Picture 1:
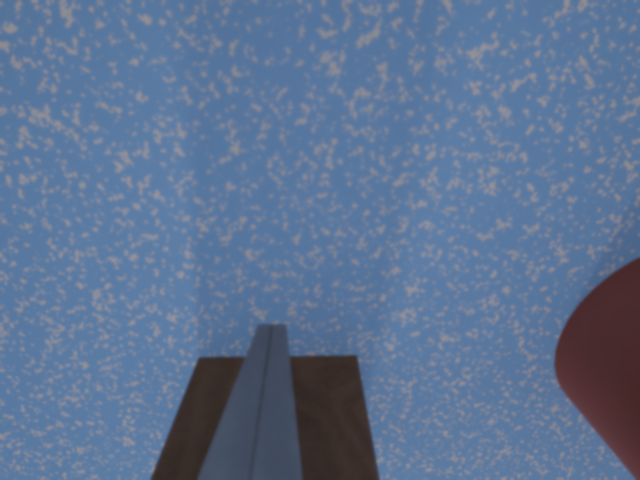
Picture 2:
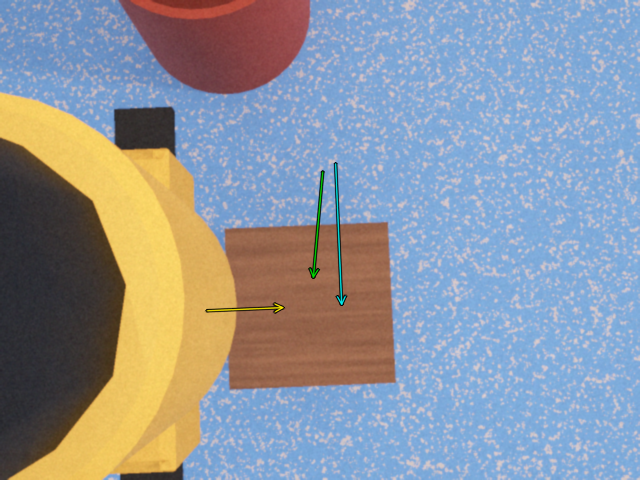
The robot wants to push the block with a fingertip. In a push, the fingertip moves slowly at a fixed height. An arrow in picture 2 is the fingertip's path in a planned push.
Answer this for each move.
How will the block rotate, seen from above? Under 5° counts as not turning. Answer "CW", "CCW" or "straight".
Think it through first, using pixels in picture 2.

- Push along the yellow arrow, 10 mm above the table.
Center of mass: [310, 305]
Path: [207, 310] to [282, 307]
The line of the push goes through the center of mass.
That leaves almost no lever to turn it.
Answer: straight
